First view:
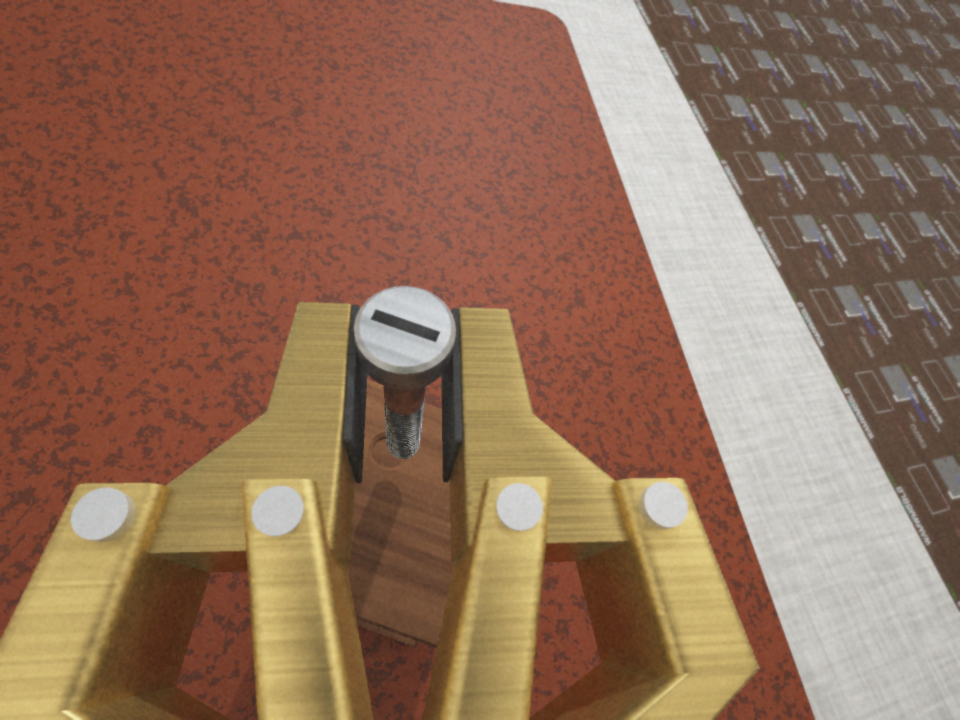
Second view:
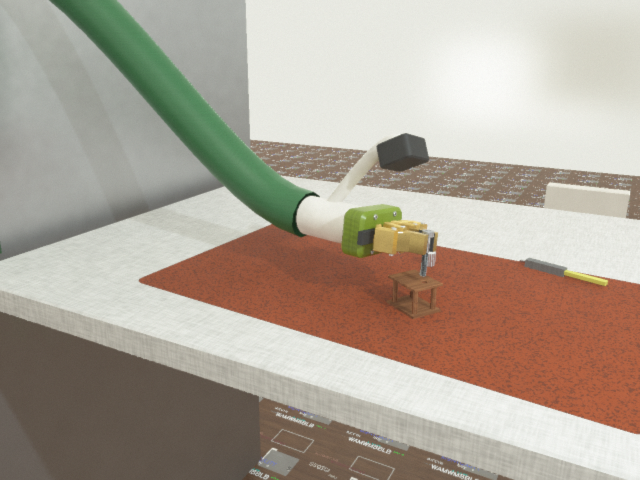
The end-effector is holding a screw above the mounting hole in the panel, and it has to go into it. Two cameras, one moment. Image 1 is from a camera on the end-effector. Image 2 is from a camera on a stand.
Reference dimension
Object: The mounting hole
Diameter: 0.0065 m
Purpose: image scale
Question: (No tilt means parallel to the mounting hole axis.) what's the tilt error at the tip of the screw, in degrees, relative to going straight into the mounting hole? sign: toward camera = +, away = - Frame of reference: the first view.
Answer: -2.7°
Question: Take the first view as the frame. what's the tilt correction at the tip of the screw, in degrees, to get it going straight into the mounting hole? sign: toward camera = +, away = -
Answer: +2.7°
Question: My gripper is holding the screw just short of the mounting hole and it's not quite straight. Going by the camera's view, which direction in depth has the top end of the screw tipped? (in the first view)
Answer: Toward the camera
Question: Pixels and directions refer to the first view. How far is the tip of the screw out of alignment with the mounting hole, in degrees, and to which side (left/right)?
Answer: 6.6 degrees, right
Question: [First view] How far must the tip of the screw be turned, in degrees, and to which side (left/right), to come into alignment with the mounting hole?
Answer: 6.6 degrees, left
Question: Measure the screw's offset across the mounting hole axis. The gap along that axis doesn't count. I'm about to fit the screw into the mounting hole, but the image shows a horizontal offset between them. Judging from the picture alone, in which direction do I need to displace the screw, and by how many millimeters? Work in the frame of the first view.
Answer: Left, 2.1 mm.
